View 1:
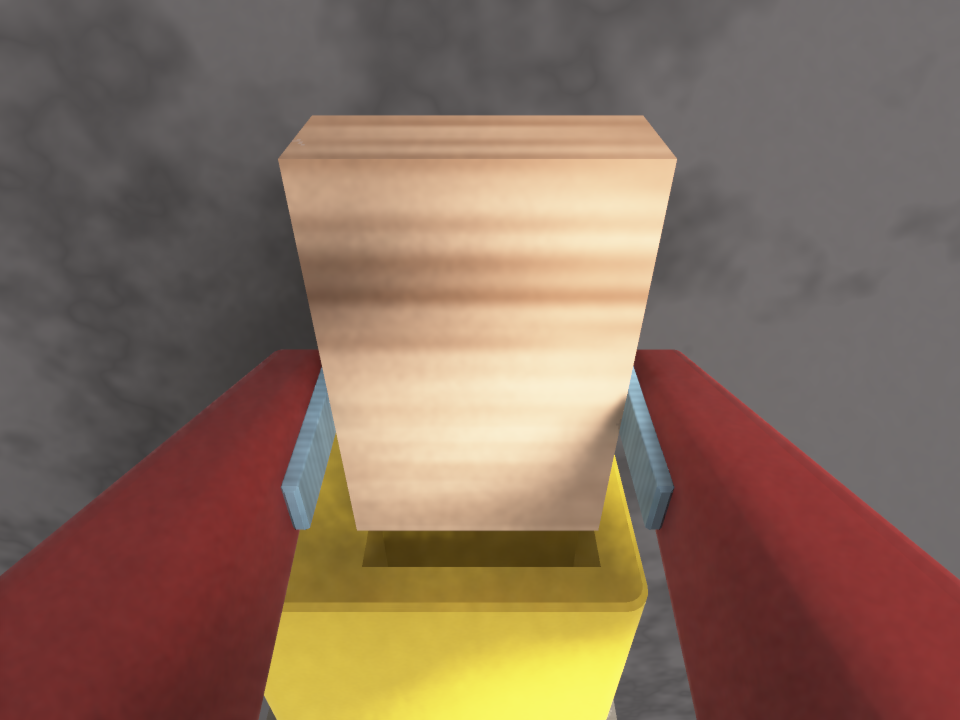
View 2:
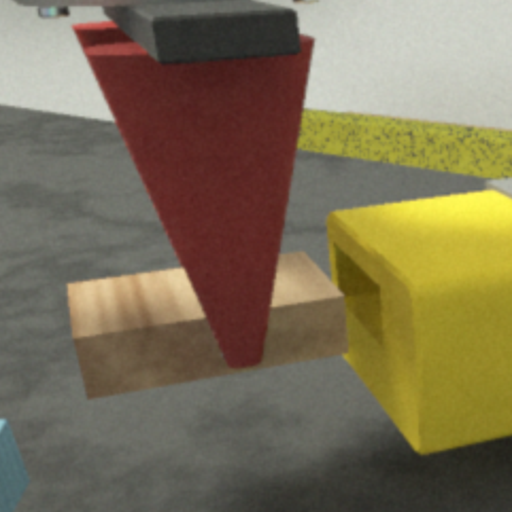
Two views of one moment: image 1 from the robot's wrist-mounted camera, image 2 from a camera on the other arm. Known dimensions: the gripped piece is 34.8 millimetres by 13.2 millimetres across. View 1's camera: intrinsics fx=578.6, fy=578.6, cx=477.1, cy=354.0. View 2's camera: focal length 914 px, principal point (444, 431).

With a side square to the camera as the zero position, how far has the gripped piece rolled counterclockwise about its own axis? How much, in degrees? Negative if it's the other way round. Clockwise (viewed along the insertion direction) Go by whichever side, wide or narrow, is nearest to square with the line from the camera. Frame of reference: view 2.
-20
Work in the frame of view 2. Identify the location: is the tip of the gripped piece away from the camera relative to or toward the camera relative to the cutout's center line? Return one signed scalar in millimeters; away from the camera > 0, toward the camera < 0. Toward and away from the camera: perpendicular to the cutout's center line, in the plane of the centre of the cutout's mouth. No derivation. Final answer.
-0.5
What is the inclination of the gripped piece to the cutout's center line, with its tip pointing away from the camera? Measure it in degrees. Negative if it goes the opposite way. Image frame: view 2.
0
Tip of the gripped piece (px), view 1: (477, 493)
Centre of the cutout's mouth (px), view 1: (481, 526)
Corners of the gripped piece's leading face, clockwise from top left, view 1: (370, 461), (584, 461), (598, 530), (357, 530)
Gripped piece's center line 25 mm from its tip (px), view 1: (477, 367)
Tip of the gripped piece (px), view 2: (325, 299)
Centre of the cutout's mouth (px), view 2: (357, 292)
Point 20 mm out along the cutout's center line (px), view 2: (272, 306)
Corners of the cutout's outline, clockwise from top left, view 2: (333, 241), (379, 286), (384, 349), (338, 298)
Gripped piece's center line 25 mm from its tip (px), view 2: (214, 316)
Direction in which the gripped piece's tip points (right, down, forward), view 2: [0.93, -0.20, 0.31]
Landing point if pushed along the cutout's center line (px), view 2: (358, 294)
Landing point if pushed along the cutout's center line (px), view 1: (477, 525)
